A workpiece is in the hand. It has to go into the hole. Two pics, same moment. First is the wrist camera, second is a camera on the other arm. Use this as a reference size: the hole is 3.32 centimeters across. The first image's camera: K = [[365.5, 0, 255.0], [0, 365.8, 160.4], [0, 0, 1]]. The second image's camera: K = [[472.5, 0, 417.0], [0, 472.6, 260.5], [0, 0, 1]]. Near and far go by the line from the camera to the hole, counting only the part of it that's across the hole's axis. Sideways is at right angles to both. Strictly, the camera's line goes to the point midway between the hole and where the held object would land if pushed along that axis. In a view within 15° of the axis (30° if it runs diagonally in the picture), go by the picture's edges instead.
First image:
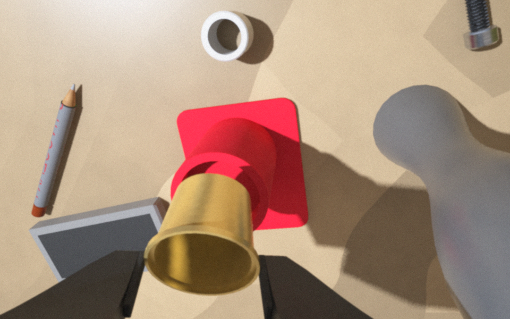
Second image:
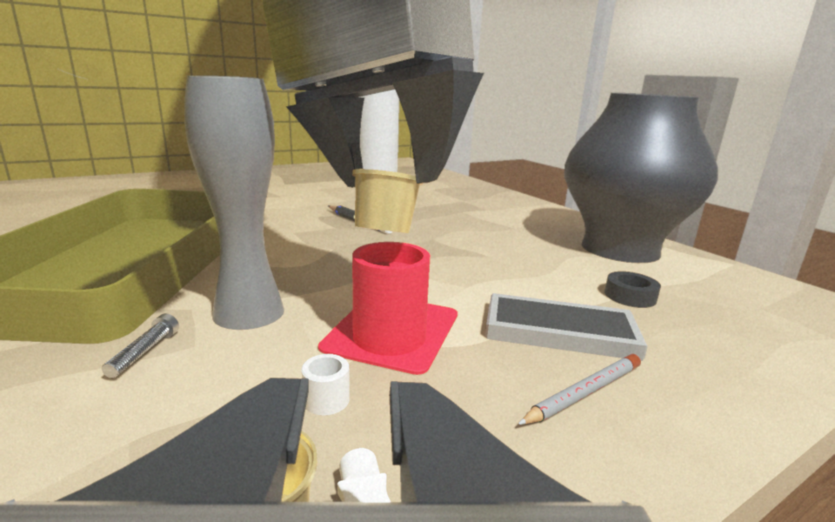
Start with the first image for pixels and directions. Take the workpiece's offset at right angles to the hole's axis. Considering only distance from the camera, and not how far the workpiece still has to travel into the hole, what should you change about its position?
Move it farther from the camera
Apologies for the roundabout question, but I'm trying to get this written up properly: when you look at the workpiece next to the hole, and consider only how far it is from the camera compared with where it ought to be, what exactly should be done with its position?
Move it farther from the camera
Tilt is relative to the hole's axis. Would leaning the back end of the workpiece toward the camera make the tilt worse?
No
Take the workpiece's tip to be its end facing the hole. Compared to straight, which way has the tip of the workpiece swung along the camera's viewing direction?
Toward the camera
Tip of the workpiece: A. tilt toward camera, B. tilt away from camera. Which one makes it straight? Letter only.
B
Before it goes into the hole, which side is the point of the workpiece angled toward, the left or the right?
It's angled toward the left.
